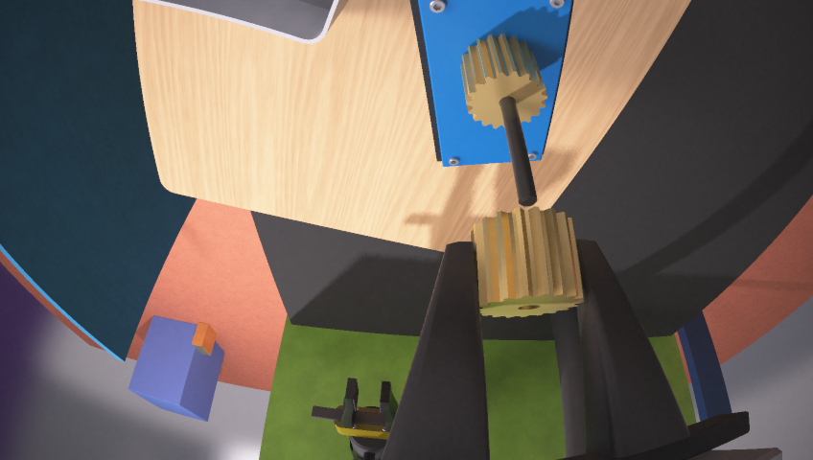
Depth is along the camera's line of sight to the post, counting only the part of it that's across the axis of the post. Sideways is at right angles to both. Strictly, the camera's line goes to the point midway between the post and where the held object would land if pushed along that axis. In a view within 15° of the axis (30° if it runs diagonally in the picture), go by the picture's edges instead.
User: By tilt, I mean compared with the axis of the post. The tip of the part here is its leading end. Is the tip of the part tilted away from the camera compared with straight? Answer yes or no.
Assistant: no

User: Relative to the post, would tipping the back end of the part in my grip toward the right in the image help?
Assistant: Yes

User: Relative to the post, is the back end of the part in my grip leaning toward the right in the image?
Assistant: No

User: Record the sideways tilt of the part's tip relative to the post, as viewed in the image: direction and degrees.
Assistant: Right, 2°

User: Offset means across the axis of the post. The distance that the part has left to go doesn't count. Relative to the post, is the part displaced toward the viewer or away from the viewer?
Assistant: Toward the viewer

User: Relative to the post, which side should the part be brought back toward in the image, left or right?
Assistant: Right
